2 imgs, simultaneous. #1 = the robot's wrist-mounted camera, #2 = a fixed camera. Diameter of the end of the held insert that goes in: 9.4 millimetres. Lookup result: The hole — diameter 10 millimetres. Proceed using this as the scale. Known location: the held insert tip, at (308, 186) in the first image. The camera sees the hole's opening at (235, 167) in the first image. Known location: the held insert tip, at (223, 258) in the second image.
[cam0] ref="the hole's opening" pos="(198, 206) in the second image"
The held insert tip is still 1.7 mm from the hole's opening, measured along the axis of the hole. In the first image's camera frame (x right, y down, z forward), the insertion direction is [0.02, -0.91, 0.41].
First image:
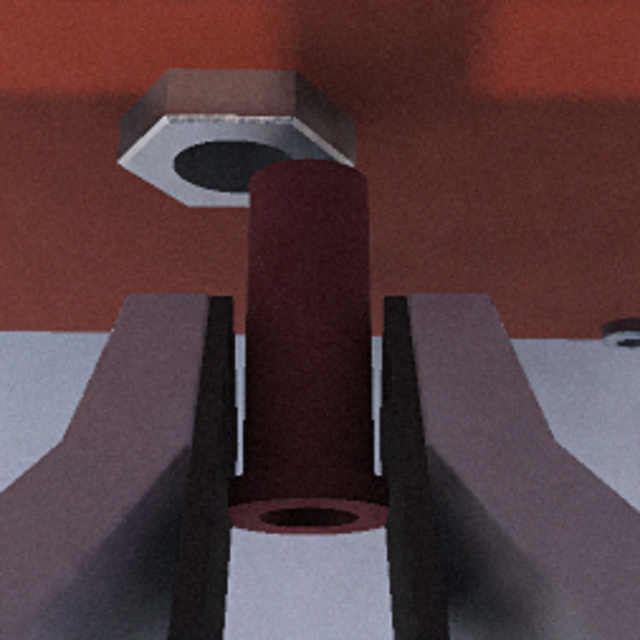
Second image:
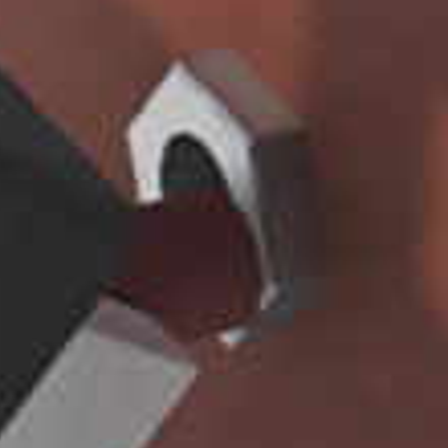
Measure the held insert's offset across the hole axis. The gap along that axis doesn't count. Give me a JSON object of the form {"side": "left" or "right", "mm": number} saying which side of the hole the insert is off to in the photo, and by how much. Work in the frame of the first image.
{"side": "right", "mm": 5.8}

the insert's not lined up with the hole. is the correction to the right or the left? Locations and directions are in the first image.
to the left

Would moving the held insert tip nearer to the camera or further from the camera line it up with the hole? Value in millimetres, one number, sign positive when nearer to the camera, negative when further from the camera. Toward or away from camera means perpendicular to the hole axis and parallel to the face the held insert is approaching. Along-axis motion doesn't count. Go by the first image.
-0.6

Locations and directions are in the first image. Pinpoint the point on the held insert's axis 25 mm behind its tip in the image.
(308, 506)

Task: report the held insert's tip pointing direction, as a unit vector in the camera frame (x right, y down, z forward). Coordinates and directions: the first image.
[0.00, -0.90, 0.44]

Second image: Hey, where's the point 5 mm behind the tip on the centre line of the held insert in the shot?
(156, 275)

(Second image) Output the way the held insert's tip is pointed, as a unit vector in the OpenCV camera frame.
[0.89, -0.21, 0.40]

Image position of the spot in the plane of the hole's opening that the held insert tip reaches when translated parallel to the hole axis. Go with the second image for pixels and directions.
(246, 251)

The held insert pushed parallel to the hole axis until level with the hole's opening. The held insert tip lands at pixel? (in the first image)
(308, 167)

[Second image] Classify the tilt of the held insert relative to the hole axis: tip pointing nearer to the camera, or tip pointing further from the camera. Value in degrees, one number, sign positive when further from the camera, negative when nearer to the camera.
1.9

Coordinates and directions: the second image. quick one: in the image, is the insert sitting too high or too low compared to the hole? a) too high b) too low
b

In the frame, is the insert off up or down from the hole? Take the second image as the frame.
down
